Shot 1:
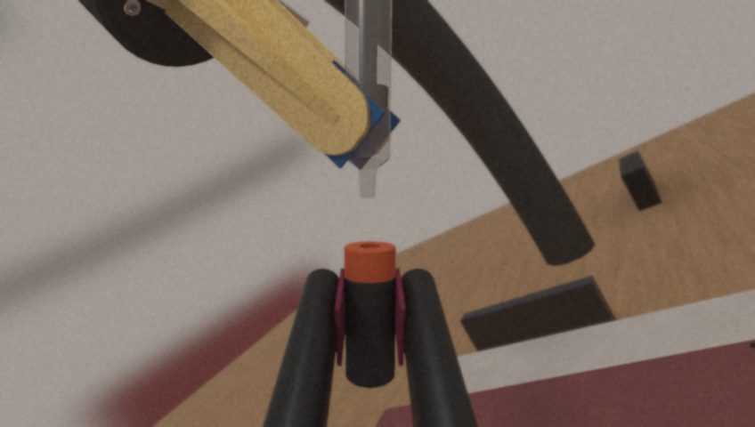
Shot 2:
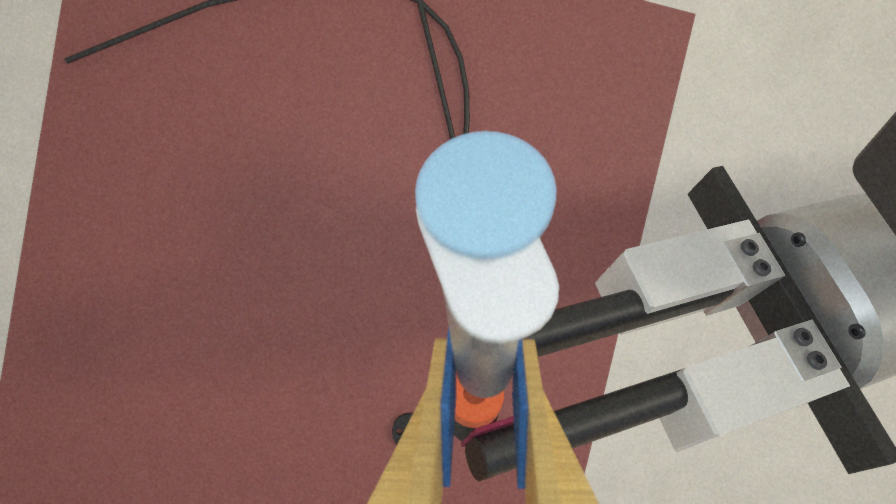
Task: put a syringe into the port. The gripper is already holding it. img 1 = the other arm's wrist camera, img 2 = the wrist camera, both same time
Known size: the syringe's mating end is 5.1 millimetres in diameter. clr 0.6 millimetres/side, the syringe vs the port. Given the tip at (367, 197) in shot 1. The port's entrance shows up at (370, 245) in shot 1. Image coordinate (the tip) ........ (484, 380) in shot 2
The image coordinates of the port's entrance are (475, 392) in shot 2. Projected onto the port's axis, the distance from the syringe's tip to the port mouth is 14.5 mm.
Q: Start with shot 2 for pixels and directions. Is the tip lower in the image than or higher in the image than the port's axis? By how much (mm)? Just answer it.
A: 0 mm
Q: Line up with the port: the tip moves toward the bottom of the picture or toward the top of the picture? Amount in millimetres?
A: 0 mm
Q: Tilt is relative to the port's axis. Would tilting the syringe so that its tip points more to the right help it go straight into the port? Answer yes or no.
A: no
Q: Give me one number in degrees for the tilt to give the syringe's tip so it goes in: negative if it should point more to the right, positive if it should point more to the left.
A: +2°
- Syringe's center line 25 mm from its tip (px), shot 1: (367, 108)
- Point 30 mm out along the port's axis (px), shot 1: (369, 143)
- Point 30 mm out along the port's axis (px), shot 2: (478, 364)
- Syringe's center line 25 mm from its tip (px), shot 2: (484, 354)
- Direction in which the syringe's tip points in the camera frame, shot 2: [0.05, 0.40, 0.91]
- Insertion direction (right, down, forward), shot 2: [0.01, 0.41, 0.91]
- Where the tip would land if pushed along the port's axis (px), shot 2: (482, 392)
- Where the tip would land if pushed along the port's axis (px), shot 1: (367, 247)
